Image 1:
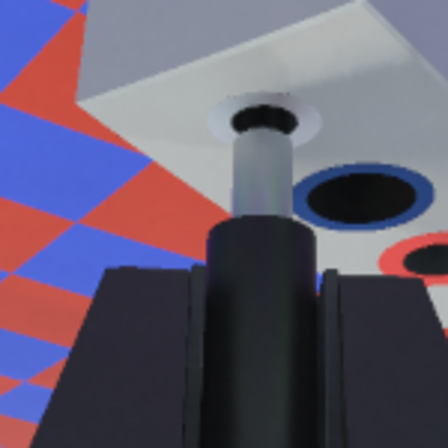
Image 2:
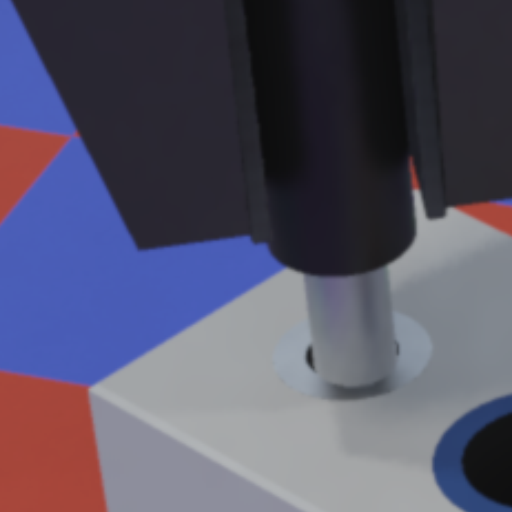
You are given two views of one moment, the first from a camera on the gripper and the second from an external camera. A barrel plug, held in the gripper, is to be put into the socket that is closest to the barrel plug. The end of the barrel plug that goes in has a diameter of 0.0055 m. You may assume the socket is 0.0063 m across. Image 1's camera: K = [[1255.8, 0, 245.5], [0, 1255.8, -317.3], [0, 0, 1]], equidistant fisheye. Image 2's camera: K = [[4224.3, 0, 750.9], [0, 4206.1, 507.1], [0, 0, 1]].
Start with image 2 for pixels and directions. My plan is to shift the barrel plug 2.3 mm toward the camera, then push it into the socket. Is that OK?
No. That move goes the wrong way. Move the barrel plug 2.3 mm away from the camera. Then slide it straight in.
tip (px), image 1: [263, 136]
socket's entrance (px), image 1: [264, 122]
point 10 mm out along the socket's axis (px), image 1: [263, 216]
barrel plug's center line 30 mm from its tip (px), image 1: [258, 437]
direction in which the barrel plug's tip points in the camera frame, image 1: [0.02, -0.61, 0.79]
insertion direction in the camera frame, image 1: [0.02, -0.61, 0.79]
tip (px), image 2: [356, 371]
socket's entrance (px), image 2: [352, 353]
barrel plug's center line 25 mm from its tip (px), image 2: [320, 49]
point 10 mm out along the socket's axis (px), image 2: [338, 229]
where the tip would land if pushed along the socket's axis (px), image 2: [357, 373]
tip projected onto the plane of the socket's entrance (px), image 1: [263, 135]
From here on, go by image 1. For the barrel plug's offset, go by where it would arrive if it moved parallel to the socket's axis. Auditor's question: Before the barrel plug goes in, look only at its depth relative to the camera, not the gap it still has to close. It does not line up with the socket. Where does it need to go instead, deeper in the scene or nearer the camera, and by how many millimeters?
Nearer the camera, 2.3 mm
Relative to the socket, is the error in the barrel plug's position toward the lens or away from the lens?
Away from the lens
